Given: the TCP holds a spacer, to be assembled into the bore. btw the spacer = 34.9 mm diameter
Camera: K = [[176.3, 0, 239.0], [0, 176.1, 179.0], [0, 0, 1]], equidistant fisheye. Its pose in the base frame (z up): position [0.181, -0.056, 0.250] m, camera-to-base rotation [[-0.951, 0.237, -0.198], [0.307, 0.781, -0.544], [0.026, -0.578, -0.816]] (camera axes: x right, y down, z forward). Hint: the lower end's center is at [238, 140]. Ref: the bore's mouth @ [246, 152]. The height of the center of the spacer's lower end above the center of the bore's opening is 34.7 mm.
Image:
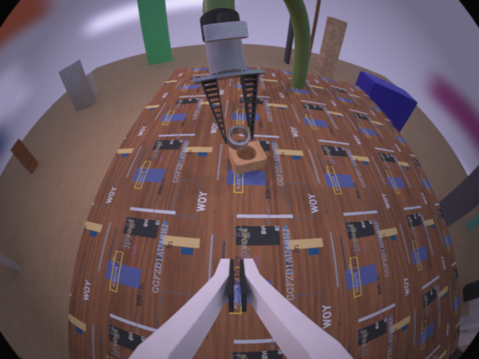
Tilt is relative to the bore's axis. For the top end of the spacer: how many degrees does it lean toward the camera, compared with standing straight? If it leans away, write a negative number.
+20°
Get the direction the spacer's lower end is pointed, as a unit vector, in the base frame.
[-0.05, -0.35, -0.94]
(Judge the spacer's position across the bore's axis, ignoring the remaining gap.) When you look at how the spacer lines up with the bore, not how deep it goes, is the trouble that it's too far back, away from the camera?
No
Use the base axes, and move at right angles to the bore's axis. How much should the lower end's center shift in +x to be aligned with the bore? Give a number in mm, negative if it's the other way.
-17.1
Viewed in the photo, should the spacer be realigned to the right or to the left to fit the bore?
Right
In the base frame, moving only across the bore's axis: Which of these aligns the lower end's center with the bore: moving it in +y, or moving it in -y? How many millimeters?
Hard to tell from this view: somewhere between 4.0 mm -y and 7.0 mm +y. I'd look again from closer, or from another side.
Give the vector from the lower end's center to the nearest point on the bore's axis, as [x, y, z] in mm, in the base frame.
[-17.1, -1.8, 0.0]
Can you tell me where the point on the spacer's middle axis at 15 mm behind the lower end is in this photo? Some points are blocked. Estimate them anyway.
[238, 136]
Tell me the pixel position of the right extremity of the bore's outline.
[256, 153]
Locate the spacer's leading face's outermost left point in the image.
[227, 139]
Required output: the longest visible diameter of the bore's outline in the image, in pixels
20 px
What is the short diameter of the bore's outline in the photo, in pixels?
14 px
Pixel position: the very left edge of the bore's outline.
[236, 152]
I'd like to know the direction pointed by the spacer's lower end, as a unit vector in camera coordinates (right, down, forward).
[-0.08, 0.25, 0.96]
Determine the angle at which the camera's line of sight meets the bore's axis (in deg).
44 degrees
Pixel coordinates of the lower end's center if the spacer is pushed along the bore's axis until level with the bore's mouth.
[237, 155]
